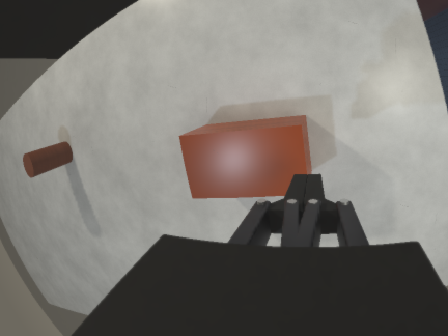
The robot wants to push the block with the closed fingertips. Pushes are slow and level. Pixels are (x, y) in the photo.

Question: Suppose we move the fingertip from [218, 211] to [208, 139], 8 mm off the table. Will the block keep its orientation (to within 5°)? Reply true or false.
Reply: false
